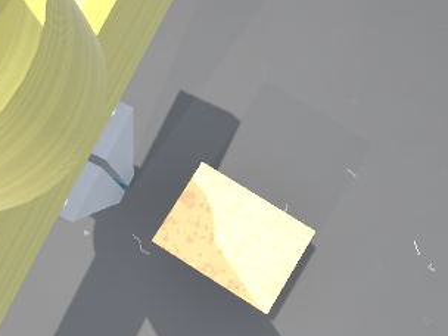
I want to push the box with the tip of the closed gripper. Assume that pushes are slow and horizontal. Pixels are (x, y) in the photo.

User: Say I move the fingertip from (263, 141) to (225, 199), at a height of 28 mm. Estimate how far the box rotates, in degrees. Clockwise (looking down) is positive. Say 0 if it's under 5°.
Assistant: -18
